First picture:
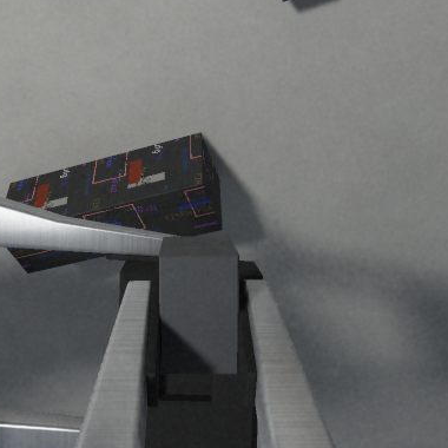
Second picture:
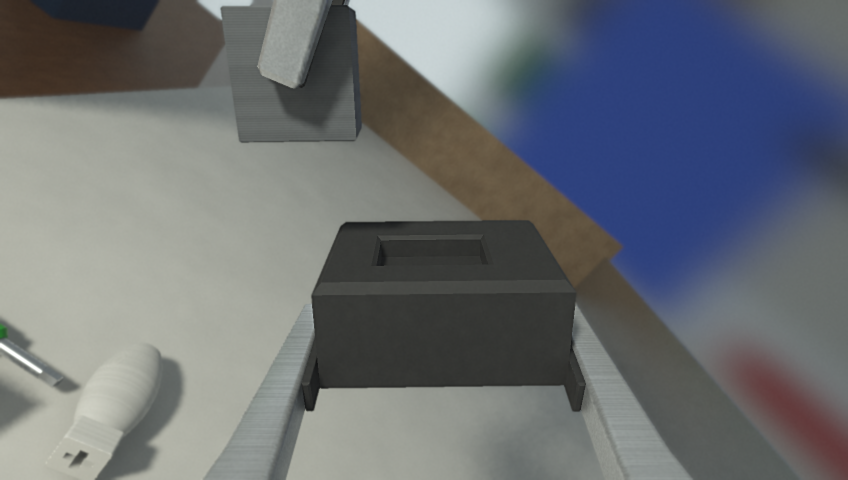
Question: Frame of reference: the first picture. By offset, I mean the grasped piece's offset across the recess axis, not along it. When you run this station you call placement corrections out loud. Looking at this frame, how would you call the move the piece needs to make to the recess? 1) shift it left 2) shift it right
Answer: 1
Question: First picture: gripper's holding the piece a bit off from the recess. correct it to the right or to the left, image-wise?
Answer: to the left
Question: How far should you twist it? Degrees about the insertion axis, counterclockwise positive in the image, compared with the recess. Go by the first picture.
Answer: -2
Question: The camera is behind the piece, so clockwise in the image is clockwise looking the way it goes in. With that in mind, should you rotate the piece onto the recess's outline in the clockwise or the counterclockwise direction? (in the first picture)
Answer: Rotate it in the clockwise direction.
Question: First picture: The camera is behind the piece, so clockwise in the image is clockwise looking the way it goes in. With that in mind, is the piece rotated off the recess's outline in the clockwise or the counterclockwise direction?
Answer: It's rotated off in the counterclockwise direction.
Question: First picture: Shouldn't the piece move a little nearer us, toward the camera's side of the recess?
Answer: No
